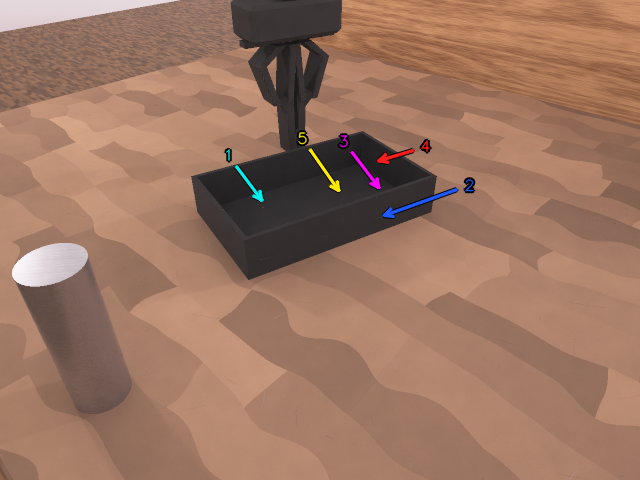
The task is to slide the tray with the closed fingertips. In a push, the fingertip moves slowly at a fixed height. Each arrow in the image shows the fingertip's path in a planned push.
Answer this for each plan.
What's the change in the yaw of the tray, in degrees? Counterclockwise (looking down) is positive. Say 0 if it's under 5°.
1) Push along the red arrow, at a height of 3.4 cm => 0
